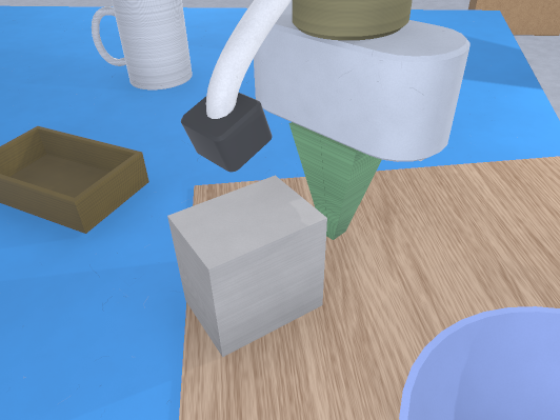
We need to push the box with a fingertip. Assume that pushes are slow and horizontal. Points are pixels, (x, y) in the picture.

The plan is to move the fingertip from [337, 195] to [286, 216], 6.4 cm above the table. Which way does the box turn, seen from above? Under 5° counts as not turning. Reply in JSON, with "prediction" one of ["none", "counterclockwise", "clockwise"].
{"prediction": "none"}
